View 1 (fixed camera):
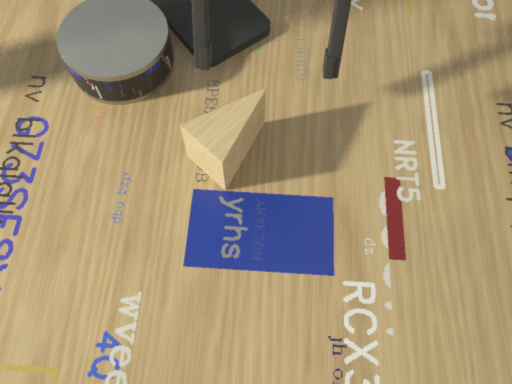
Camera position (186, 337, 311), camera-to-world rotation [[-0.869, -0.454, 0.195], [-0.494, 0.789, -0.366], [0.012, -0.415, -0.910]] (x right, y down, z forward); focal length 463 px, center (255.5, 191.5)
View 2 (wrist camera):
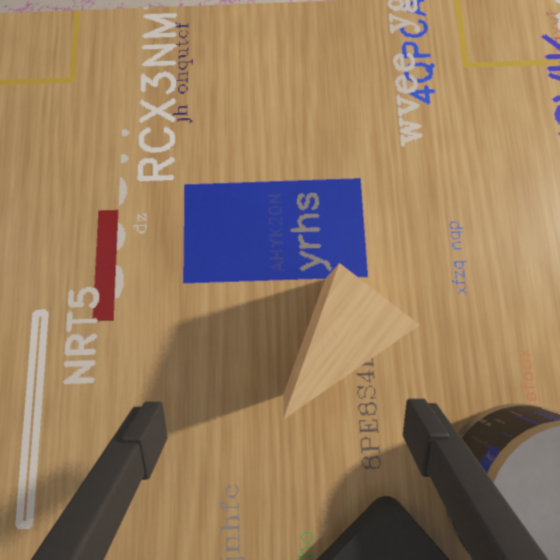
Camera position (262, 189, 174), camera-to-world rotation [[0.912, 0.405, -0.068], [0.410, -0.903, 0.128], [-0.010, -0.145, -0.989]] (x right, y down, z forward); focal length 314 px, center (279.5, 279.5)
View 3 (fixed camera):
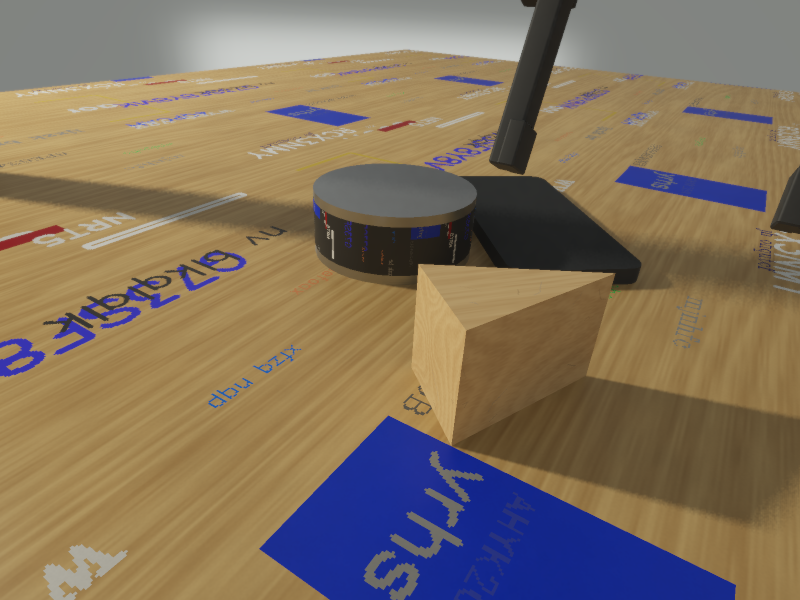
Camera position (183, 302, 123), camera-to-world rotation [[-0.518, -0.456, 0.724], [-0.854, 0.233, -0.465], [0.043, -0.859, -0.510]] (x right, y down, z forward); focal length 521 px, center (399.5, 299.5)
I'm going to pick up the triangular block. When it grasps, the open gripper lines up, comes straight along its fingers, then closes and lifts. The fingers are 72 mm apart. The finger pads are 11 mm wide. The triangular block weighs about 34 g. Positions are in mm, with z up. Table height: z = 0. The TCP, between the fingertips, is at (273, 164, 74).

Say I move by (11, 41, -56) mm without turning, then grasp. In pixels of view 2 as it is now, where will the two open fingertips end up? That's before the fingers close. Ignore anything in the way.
(264, 317) and (411, 315)

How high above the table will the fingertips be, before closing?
18 mm

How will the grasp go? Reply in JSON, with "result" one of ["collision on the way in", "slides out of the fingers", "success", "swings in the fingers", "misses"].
{"result": "success"}

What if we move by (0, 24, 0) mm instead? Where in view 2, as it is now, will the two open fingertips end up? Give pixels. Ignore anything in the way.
(201, 345) and (431, 342)

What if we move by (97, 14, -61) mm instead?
(406, 441) and (556, 439)

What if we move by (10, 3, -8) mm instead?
(206, 416) and (426, 413)
